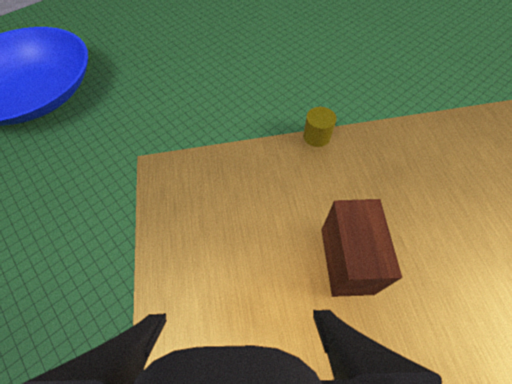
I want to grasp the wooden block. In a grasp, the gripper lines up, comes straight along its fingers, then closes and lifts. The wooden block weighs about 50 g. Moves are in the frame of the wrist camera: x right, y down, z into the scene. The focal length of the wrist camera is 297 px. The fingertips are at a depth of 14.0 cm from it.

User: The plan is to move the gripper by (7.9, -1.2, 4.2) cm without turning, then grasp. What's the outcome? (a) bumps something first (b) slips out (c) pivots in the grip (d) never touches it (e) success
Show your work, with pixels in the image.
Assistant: Open fingertips: (316, 268) and (429, 266)
Their height above the table: 4.6 cm
Way in: clear.
The fingers overlap it by 0.7 cm from their tips.
Width at the pads: 3.1 cm
Once gripped, the pads press on it head-on.
Weight: about 50 g
Center of mass: (355, 249)
The pads can hold that.
Answer: e

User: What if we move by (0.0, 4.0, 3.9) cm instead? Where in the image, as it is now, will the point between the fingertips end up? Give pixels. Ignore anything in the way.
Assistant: (243, 354)

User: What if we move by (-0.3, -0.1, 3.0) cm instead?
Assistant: (238, 291)
